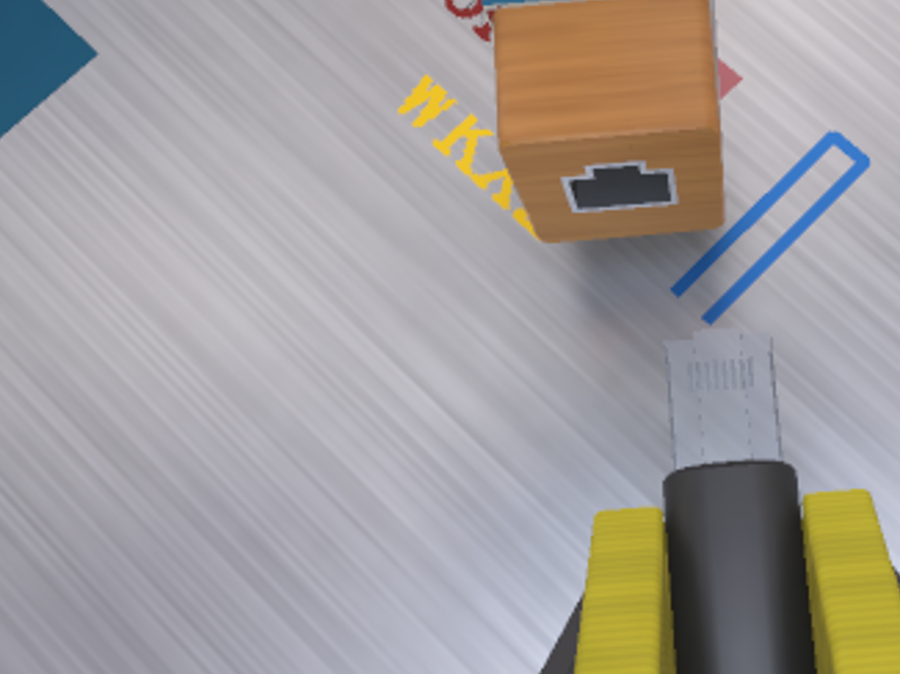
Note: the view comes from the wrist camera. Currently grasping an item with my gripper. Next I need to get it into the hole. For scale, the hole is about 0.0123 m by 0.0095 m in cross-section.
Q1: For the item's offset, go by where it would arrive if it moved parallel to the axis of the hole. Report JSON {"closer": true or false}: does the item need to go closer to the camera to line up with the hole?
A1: {"closer": false}
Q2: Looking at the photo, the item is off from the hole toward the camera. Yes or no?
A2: Yes
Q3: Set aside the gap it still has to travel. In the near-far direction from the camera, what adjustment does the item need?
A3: Move it farther from the camera.
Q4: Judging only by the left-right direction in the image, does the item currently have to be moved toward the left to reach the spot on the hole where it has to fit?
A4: Yes
